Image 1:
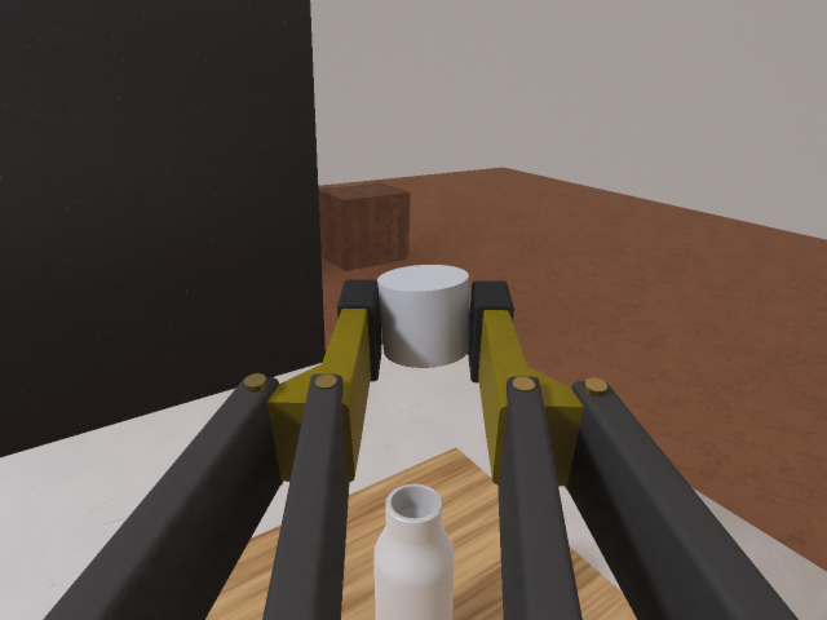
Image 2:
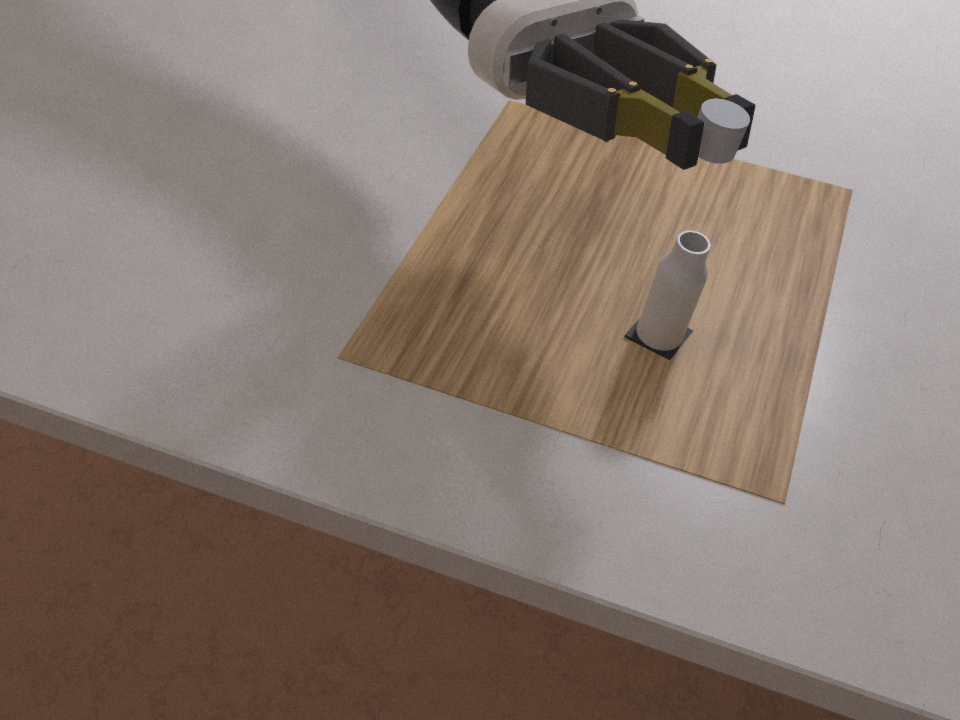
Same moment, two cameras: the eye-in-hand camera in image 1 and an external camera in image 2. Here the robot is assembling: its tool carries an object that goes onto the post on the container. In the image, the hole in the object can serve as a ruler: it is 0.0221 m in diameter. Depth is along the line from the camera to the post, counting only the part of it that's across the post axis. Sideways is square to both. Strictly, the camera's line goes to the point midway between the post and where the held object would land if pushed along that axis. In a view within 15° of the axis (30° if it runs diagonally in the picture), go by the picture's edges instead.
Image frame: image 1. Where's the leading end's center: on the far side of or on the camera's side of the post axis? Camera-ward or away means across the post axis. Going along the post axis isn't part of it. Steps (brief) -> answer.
Image 1: leading end at (426, 348), post at (414, 501)
Image 2: leading end at (711, 148), post at (693, 242)
Let g be the gap along the axis, d the offset away from image 1's camera, and s the offset to the right in image 1
s ≈ 3.8 mm
In image 1 it looks 44.2 mm out along the axis: 0.77 g + 0.64 d - 0.01 s = 44.2
In image 2 it looks 50.6 mm out along the axis: 0.77 g - 0.37 d - 0.53 s = 50.6
Solving: g = 64.3 mm, d = -8.3 mm
Final answer: Camera's side
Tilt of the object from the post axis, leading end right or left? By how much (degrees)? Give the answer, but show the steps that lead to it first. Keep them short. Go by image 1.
Leading end at (426, 348)
20 mm back along its center line: (423, 287)
If it were straight, that would be at (427, 286)
The difference has a component of 4.2 px left
At about 3.4 px/mm, that's 4.2 / 3.4 = 1.2 mm
Its back end leans asin(1.2 / 20) = 3° that way, so its leading end points right
Final answer: 3 deg right
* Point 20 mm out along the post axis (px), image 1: (414, 455)
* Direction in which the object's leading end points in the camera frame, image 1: [0.06, 0.94, 0.34]
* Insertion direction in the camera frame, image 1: [0.00, 0.94, 0.34]
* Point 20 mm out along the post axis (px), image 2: (703, 216)
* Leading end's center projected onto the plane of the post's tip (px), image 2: (679, 235)
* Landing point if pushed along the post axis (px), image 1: (424, 518)
